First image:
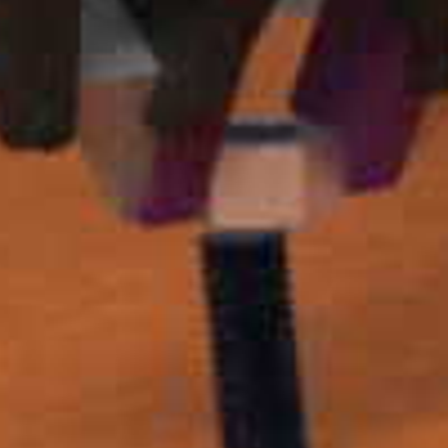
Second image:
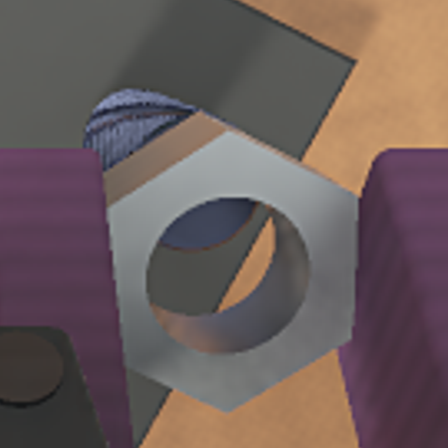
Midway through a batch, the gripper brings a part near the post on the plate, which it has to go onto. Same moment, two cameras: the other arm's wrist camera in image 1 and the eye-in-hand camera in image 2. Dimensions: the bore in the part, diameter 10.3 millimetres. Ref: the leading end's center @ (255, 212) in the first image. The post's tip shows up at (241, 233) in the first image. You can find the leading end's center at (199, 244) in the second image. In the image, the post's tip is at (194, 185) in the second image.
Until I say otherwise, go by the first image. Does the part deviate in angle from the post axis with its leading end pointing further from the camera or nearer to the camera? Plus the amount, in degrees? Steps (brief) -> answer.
If it were straight, the part would be seen about 79° from end-on
It's seen about 76° from end-on
Its back end leans 79 - 76 = 3° nearer to the camera, so its leading end points further from the camera
Final answer: further, 3°
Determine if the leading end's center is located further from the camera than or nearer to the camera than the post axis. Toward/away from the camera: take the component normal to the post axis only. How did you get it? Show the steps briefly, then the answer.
Leading end at (255, 212), post at (241, 233)
Gap along the axis ≈ 2.7 mm
Pushed straight on, it lands at (258, 237)
Its miss has a component of 6.2 px nearer to the camera
Scale that way ≈ 1.85 px/mm
Offset = 6.2 / 1.85 = 3.4 mm
Final answer: nearer
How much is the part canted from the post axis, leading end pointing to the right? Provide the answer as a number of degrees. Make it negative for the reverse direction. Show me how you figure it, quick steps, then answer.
Leading end at (255, 212)
10 mm back along its center line: (253, 118)
If it were straight, that would be at (245, 118)
The difference has a component of 7.9 px to the right
At about 9.64 px/mm, that's 7.9 / 9.64 = 0.8 mm
Its back end leans asin(0.8 / 10) = 5° that way, so its leading end points to the left
Final answer: -5
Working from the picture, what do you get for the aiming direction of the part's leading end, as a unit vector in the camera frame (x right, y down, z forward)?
[0.02, 0.97, 0.26]
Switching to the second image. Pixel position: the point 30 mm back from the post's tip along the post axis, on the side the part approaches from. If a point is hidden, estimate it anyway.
(294, 259)
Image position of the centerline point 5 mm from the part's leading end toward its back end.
(215, 262)
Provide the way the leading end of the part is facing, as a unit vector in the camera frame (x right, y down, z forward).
[-0.02, -0.31, 0.95]
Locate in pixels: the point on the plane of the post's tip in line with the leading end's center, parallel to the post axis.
(192, 238)
